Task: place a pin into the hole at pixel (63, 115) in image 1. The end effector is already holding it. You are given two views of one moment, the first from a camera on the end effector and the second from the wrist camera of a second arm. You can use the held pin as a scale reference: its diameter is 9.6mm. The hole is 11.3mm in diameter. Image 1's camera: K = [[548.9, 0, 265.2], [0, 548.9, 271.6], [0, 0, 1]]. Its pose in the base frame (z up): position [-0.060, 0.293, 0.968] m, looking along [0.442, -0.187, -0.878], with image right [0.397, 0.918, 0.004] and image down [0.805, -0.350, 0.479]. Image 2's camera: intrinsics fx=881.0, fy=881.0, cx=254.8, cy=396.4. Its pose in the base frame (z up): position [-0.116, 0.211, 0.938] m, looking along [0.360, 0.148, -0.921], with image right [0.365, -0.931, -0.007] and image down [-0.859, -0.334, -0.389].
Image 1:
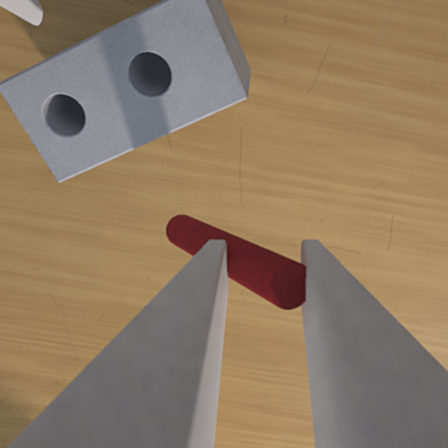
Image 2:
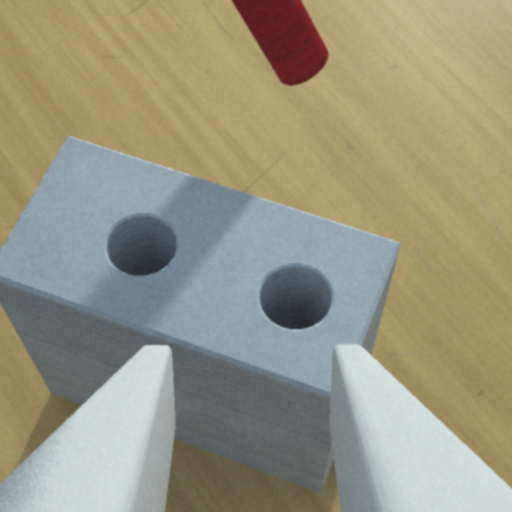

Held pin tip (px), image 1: [181, 230]
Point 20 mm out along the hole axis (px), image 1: [37, 135]
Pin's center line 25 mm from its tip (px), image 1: [212, 246]
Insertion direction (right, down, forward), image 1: [0.00, -0.48, 0.88]
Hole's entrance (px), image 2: [295, 296]
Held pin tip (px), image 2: [303, 64]
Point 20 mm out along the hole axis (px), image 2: [301, 223]
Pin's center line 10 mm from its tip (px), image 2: [277, 18]
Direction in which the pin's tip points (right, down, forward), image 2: [0.47, 0.49, 0.73]
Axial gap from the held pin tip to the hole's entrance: 2.5 mm
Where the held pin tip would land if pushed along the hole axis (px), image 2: [302, 75]
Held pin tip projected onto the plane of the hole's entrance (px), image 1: [182, 226]
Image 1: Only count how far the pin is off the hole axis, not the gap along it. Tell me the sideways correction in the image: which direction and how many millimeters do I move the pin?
Left, 29.6 mm
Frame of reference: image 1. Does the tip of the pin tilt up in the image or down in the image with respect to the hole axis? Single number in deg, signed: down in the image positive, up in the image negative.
12
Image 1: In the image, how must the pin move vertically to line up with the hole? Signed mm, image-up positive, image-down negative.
+32.8 mm
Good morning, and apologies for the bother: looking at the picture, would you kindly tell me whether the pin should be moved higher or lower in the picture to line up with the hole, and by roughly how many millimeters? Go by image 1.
Higher, by 32.8 mm
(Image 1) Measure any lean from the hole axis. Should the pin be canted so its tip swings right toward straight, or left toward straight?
Right
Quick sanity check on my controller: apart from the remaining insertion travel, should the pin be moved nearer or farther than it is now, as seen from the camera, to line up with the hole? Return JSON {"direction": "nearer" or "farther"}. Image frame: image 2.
{"direction": "nearer"}
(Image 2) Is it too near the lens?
No
